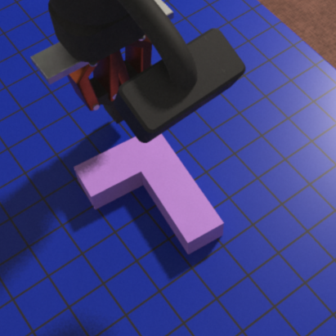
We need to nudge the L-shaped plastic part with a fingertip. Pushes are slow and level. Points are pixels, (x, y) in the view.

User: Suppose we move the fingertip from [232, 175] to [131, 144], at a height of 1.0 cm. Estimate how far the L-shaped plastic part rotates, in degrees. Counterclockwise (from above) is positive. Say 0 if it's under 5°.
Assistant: 22
